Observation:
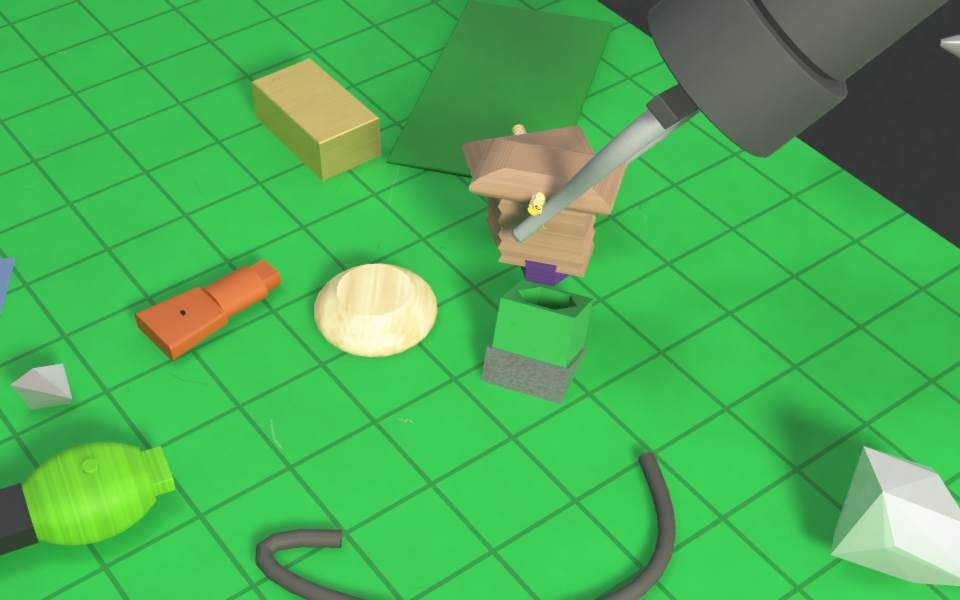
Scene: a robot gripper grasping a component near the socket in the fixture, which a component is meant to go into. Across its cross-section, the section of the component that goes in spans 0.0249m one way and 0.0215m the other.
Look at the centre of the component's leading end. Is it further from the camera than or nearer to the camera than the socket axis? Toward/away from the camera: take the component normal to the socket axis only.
Nearer
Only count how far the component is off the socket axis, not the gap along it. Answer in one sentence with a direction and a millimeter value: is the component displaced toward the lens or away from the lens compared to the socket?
It is displaced 3.7 mm toward the lens.
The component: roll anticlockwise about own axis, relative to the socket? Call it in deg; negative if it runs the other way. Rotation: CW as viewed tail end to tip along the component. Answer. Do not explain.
5
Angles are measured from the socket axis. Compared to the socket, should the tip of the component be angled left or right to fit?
Left.
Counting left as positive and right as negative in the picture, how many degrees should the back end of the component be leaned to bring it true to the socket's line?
-7°
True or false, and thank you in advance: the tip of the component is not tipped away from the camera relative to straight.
False
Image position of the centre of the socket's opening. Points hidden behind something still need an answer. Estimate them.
(547, 298)
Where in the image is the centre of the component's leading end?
(546, 267)
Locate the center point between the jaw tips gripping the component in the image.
(532, 226)
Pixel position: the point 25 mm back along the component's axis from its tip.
(547, 222)
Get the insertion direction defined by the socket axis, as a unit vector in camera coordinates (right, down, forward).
[-0.16, 0.93, 0.34]
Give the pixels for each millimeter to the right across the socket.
2.3
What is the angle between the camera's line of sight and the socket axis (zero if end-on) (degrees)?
71
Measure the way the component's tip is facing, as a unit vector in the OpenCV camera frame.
[0.01, 0.74, 0.68]
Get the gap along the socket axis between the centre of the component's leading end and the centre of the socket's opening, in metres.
0.0146
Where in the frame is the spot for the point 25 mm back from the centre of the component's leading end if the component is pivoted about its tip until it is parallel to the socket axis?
(556, 211)
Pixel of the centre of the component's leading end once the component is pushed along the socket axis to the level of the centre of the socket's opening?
(540, 299)
